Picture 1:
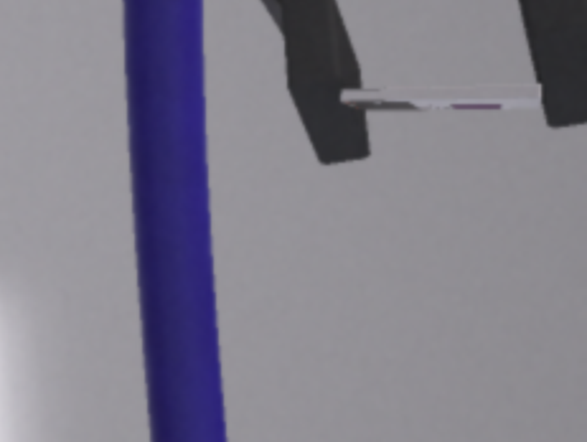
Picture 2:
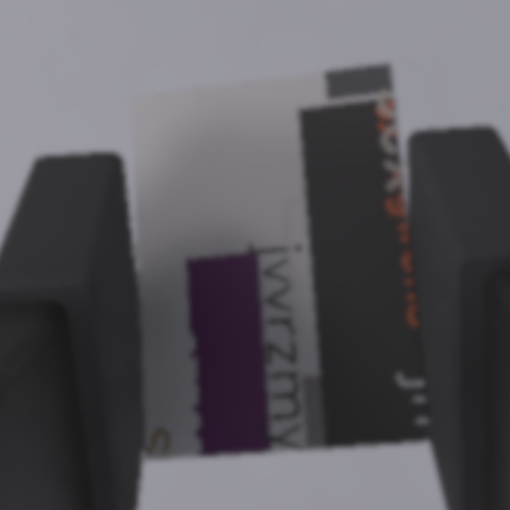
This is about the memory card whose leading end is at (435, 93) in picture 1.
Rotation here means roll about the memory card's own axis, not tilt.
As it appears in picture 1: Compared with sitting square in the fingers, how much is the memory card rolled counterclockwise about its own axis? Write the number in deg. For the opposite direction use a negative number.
-12

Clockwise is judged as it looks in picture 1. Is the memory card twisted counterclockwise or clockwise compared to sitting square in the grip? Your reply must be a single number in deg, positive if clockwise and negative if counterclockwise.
12

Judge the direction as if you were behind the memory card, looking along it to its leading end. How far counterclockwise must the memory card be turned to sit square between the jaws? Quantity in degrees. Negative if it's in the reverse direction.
-12
